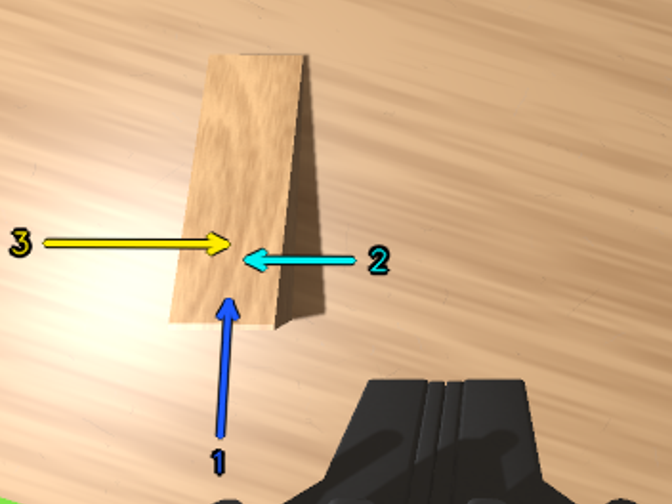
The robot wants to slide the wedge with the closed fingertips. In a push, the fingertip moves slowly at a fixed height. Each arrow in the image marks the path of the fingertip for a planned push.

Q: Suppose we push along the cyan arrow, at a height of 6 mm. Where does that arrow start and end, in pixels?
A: From (352, 260) to (248, 259)

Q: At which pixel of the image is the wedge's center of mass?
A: (241, 219)

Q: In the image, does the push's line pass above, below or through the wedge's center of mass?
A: Below it

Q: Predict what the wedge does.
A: It slides, and turns clockwise by about 30° (seen from above).
